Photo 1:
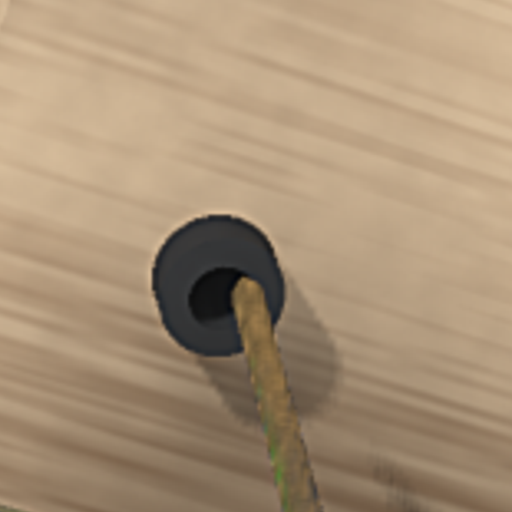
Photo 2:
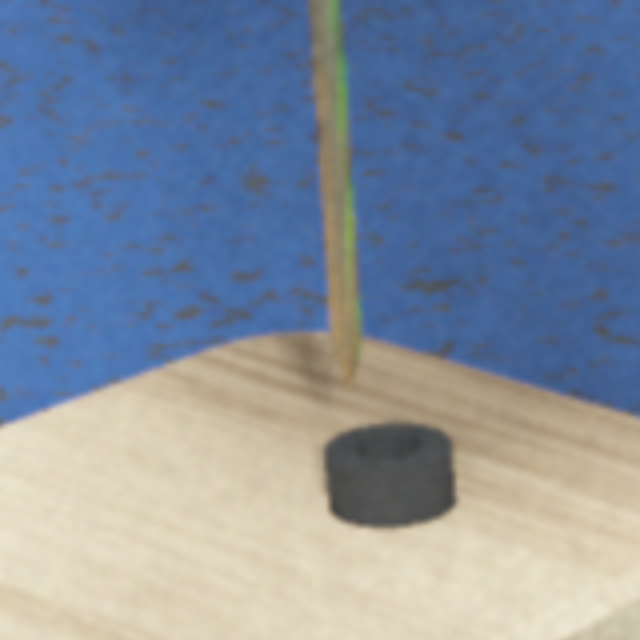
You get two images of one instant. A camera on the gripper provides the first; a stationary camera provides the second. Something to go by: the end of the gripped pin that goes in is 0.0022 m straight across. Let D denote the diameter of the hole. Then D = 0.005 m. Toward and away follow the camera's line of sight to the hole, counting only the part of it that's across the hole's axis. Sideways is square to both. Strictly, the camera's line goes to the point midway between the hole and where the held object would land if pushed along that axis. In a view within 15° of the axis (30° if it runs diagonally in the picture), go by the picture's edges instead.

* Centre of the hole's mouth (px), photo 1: x=222, y=298
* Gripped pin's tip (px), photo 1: x=243, y=279
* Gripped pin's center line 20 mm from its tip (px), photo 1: x=271, y=389
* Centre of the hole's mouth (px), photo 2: x=388, y=446
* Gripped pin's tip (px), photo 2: x=349, y=385
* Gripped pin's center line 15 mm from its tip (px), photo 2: x=336, y=183
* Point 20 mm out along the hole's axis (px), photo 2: x=365, y=177
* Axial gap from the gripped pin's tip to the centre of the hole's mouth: 6.2 mm
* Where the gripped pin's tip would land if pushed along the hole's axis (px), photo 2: x=357, y=466
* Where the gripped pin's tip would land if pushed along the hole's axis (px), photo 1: x=231, y=246
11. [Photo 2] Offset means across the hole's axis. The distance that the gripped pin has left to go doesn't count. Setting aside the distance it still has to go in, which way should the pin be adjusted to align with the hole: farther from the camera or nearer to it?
Farther
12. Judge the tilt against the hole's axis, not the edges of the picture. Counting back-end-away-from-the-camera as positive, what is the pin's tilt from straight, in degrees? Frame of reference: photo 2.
-4 degrees
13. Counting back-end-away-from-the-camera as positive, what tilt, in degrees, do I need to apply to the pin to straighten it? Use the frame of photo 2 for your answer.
4 degrees
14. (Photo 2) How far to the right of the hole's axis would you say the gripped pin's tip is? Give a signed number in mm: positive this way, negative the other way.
-2.3
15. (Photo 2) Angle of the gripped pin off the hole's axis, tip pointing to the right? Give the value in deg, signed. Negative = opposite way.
-1
